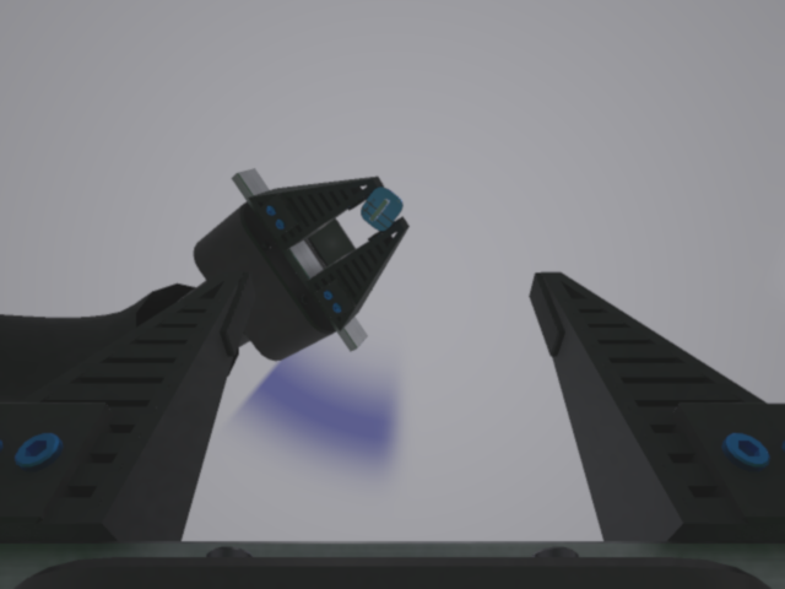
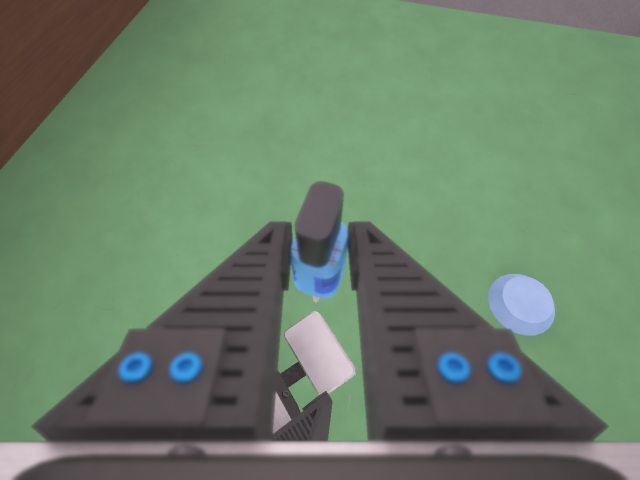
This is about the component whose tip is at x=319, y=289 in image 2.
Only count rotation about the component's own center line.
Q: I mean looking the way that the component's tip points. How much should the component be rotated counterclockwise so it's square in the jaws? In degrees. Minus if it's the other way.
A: 19

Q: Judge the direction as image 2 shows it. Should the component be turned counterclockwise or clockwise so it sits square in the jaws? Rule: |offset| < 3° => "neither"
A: Counterclockwise
